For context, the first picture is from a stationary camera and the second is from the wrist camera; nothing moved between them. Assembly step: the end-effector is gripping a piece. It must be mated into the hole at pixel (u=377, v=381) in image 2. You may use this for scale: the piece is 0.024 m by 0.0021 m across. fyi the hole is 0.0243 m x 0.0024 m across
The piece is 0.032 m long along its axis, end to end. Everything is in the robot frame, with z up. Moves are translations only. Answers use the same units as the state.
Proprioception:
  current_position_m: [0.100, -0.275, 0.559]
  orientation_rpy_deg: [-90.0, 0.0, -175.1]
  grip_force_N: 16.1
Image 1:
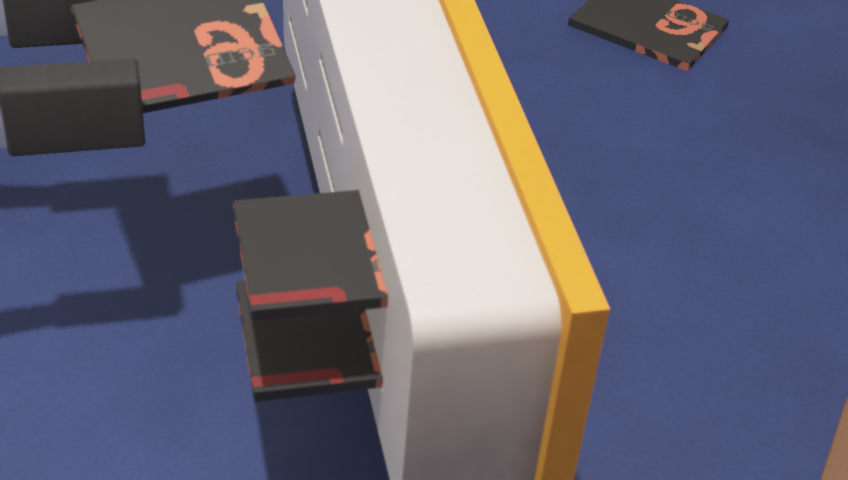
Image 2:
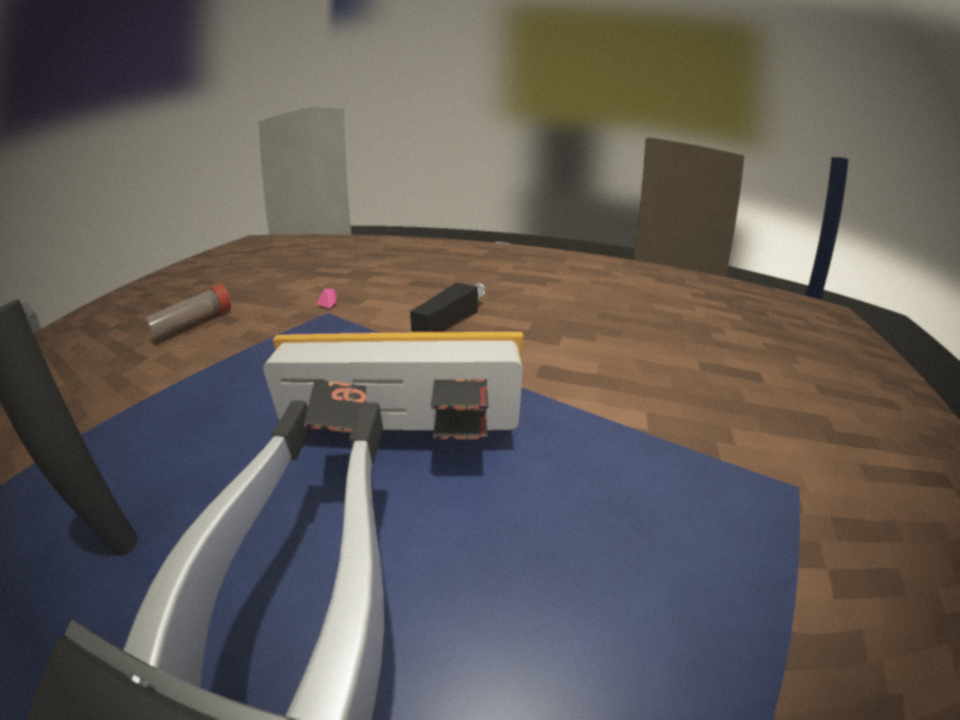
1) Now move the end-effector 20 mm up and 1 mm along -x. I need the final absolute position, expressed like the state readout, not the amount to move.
[0.099, -0.275, 0.579]

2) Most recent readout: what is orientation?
[-90.0, 0.0, -175.1]
